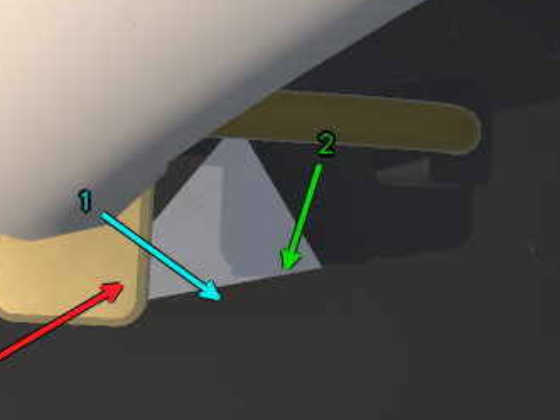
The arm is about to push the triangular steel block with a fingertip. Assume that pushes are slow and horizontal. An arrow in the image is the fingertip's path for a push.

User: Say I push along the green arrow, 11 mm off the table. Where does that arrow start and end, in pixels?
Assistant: From (318, 166) to (287, 266)

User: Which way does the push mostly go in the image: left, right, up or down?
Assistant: down

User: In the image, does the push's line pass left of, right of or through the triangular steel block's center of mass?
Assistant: Right of it

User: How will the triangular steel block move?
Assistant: It slides, and turns clockwise by about 30° (seen from above).
